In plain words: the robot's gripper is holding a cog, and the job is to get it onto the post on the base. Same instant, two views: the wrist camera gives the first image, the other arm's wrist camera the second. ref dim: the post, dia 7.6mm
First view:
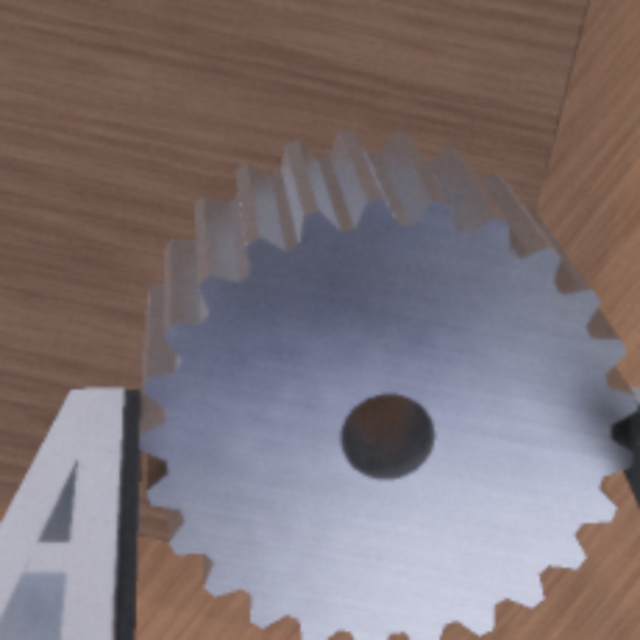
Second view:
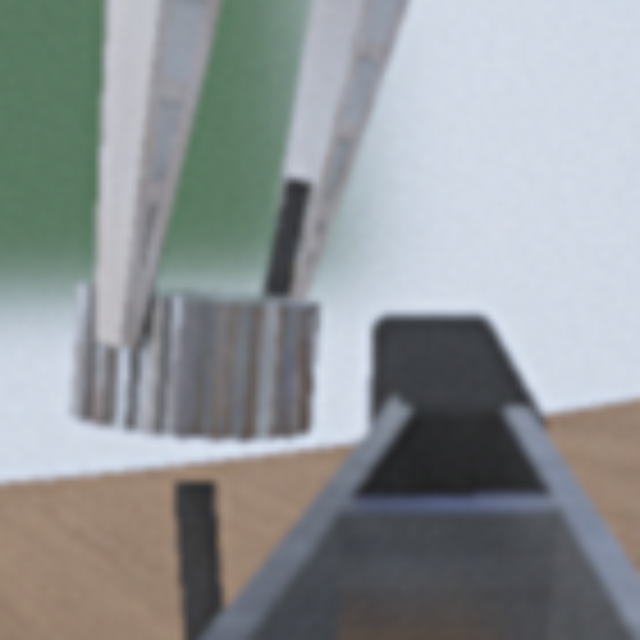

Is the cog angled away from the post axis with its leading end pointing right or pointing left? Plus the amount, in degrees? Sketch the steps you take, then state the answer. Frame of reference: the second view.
Leading end at (190, 422)
20 mm back along its center line: (198, 308)
If it were straight, that would be at (183, 308)
The difference has a component of 15.1 px right
At about 5.81 px/mm, that's 15.1 / 5.81 = 2.6 mm
Its tail end leans asin(2.6 / 20) = 7° that way, so its leading end points left
So: left, 7 deg
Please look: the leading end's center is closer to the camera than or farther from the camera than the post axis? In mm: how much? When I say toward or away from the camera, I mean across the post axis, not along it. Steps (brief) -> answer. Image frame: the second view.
The second view: leading end at (190, 422), post at (194, 483)
The first view: leading end at (358, 338), post at (354, 310)
Let g be the gap along the axis, d the offset away from the second view's camera, and s the offset to the right in the second view
s ≈ -0.1 mm
In the second view it looks 10.6 mm out along the axis: 0.98 g + 0.18 d = 10.6
In the first view it looks -0.1 mm across the axis (right is positive): 0.91 d + 0.42 s = -0.1
Solving: g = 10.8 mm, d = -0.1 mm
So: closer, 0.1 mm
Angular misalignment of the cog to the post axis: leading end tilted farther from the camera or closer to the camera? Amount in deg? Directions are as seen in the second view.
0 deg
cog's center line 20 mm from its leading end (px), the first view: (384, 425)
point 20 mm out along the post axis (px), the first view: (363, 365)
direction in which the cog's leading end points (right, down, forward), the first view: [0.00, -0.29, 0.96]
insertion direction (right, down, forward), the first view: [0.07, -0.18, 0.98]
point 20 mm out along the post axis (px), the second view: (187, 370)
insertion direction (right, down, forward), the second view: [0.06, 0.99, -0.11]
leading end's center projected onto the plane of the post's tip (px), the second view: (194, 483)
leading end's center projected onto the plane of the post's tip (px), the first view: (353, 310)
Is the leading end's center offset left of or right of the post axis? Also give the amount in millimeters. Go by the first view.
left, 0.1 mm
